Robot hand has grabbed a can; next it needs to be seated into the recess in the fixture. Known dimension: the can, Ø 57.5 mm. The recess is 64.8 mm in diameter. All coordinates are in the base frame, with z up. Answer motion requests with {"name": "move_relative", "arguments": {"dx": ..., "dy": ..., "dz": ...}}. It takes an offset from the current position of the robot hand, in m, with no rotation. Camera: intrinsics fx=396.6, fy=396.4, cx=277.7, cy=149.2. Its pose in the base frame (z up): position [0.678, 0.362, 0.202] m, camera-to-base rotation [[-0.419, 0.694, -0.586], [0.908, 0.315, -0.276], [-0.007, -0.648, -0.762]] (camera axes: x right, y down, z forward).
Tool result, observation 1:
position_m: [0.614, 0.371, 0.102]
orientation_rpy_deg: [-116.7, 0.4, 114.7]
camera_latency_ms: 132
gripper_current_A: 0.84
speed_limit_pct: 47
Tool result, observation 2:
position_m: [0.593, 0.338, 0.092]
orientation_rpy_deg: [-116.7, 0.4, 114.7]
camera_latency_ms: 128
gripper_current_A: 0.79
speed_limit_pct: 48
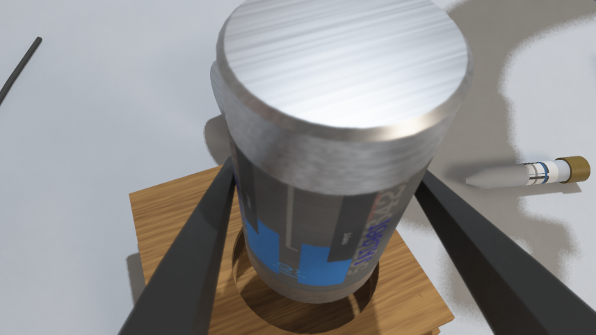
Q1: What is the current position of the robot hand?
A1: [0.593, 0.338, 0.092]
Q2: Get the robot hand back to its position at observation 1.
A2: {"name": "move_relative", "arguments": {"dx": 0.021, "dy": 0.033, "dz": 0.010}}
